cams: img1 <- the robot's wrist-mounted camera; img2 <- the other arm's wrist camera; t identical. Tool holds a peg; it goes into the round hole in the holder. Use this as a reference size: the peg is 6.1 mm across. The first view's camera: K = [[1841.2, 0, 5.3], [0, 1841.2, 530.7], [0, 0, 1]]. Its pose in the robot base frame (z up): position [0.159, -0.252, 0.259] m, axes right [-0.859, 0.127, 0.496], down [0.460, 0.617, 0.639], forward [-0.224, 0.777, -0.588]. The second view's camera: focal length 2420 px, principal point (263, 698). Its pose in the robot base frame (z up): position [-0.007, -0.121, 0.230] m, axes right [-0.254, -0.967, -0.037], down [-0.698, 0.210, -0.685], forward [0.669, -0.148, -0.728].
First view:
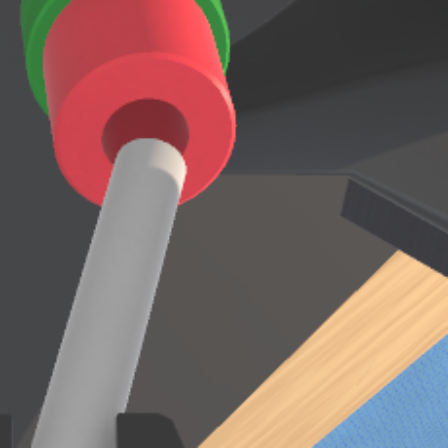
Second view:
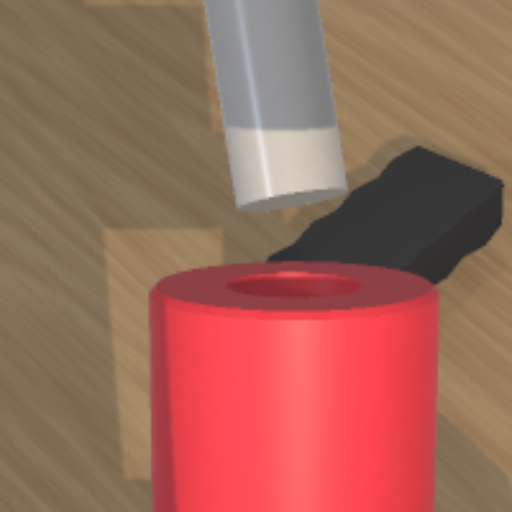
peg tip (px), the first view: (150, 166)
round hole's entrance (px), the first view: (145, 137)
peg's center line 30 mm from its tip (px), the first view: (81, 419)
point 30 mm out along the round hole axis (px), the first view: (189, 344)
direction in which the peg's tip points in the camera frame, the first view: [0.22, -0.76, 0.62]
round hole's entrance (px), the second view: (294, 285)
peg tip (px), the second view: (292, 200)
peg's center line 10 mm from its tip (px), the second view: (263, 15)
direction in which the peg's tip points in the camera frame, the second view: [0.16, 0.98, 0.07]
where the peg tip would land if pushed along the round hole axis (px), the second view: (292, 284)
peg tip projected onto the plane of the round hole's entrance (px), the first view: (144, 138)

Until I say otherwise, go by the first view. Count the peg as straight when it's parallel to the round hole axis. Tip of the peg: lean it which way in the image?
Left

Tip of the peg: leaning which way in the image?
Right

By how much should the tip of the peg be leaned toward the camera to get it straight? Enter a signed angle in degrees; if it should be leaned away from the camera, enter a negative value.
-4.4°
